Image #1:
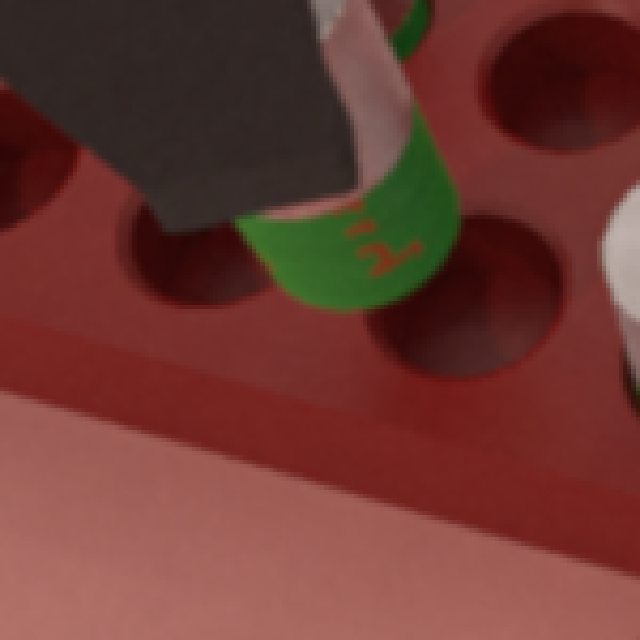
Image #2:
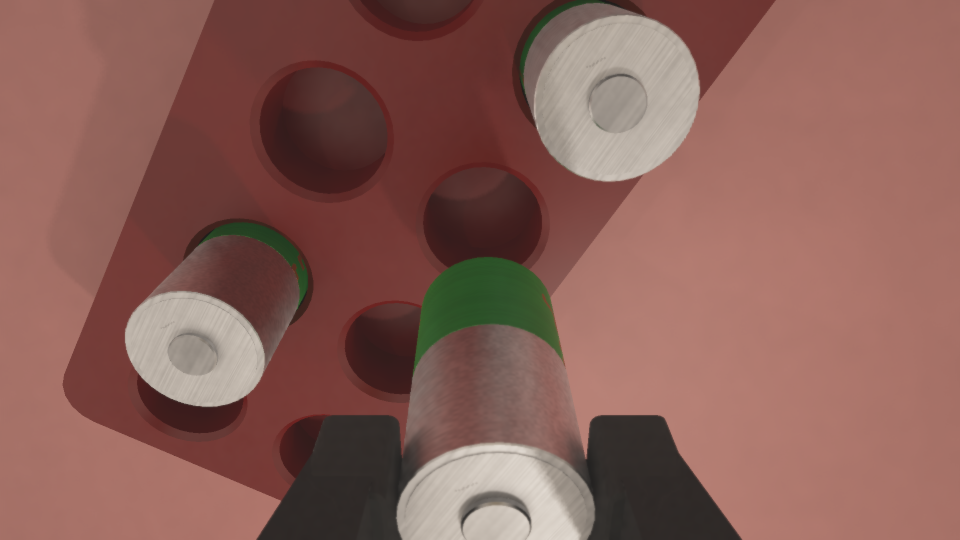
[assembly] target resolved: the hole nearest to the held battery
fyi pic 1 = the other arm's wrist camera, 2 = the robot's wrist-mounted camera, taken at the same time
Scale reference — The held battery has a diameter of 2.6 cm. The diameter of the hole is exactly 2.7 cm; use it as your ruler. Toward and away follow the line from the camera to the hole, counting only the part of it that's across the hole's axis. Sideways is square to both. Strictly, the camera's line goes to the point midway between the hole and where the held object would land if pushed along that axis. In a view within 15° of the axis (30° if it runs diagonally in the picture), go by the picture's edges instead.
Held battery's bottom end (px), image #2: (486, 314)
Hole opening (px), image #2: (482, 227)

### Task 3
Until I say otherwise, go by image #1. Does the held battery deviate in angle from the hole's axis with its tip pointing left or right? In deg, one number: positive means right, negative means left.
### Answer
2

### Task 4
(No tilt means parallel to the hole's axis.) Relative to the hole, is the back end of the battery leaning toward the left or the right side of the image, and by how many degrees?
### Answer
Toward the left side, 2 degrees
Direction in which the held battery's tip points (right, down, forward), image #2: [-0.01, -0.47, 0.88]
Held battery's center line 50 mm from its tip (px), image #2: (495, 520)

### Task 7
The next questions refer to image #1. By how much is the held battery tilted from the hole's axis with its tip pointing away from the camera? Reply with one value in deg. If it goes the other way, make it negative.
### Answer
0
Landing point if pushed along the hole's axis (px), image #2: (485, 265)
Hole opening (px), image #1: (467, 287)
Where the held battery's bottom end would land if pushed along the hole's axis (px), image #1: (402, 307)
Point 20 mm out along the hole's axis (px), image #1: (437, 213)
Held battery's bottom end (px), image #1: (362, 224)
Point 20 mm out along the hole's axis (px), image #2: (483, 266)
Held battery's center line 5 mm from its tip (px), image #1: (351, 204)

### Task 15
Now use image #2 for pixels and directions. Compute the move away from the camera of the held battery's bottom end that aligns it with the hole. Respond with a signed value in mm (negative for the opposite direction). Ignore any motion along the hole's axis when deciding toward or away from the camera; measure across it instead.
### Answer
-9.4

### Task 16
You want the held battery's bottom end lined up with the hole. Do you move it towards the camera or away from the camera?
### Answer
Towards

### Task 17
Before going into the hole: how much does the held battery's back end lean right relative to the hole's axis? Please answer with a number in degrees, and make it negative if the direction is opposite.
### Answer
1
